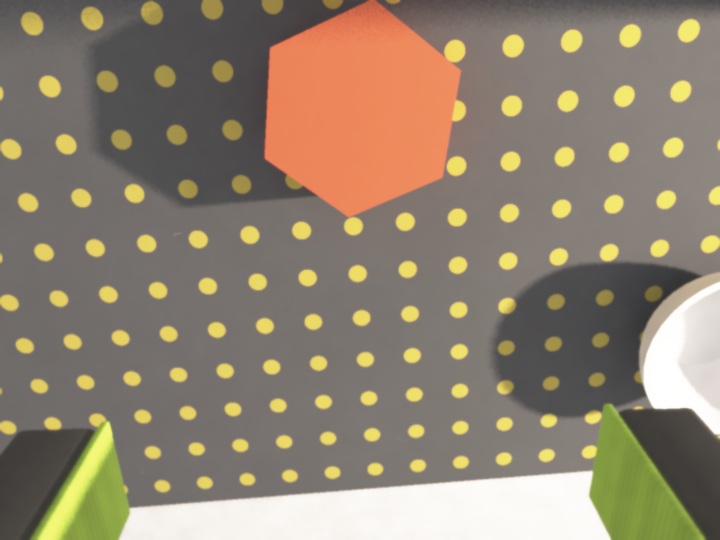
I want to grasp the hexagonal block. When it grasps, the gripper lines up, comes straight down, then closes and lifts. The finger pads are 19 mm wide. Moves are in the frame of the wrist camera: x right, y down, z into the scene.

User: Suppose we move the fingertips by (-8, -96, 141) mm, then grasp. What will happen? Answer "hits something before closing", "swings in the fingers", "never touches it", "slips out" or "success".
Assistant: hits something before closing

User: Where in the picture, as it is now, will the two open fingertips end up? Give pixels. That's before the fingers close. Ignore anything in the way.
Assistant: (244, 111) and (434, 106)

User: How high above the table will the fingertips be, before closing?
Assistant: 21 mm

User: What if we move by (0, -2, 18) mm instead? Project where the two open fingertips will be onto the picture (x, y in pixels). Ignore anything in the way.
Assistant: (158, 428) and (558, 413)

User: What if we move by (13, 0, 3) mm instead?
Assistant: (203, 462) and (663, 446)

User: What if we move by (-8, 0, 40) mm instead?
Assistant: (156, 408) and (489, 397)

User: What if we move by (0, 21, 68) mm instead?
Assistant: (221, 461) and (496, 451)
